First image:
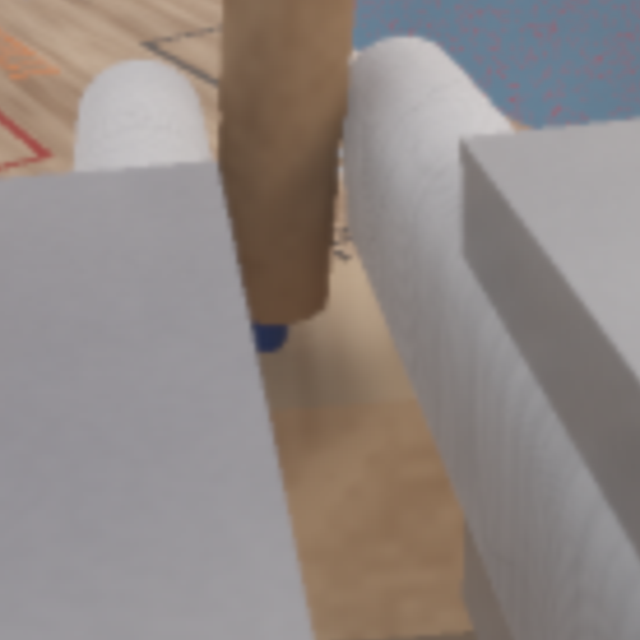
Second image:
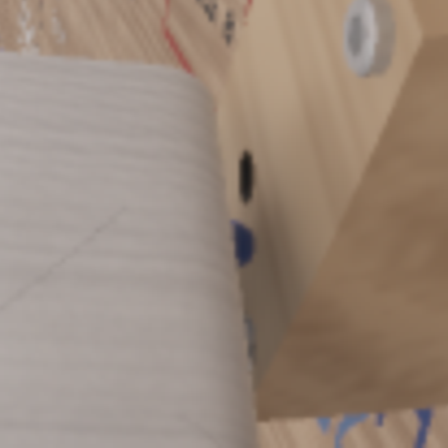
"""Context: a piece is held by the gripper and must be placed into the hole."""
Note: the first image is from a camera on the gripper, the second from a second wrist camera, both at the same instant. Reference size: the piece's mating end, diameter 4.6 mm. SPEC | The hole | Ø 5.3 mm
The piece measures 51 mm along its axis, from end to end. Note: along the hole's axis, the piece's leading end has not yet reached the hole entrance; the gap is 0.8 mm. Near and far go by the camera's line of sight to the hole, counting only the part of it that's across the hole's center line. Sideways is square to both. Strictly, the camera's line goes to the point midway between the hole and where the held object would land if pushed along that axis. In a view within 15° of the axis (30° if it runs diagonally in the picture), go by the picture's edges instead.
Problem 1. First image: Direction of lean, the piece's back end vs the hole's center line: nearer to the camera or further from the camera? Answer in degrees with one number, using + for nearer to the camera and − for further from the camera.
1
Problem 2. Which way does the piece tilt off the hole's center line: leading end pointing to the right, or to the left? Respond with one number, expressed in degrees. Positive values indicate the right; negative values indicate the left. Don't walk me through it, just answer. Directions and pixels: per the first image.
-7
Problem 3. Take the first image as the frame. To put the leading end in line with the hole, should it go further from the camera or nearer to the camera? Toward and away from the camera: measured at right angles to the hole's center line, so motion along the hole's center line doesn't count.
Further
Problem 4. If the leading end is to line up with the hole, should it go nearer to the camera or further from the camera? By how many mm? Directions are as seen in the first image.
7.2 mm further
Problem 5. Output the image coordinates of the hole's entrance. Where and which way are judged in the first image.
(274, 316)
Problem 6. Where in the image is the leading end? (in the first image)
(265, 344)
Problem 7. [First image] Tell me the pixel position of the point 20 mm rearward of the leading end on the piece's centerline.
(279, 156)
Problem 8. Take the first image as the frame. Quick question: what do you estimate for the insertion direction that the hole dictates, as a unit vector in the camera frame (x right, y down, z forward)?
[0.09, 0.95, 0.30]
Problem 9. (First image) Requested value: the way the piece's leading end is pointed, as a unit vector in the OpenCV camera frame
[-0.03, 0.95, 0.31]
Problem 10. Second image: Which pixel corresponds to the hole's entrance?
(246, 176)
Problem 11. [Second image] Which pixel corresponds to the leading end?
(247, 246)
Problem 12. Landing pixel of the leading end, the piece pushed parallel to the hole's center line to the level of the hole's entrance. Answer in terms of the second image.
(255, 246)
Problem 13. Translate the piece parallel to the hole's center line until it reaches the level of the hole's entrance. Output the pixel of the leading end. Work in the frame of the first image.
(265, 350)
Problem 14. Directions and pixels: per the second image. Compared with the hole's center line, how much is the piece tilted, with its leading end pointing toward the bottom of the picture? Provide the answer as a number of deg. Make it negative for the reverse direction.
4
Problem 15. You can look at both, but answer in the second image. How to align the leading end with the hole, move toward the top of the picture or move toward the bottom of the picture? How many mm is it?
6.5 mm up
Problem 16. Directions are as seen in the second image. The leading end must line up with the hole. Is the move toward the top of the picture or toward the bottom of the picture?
Up
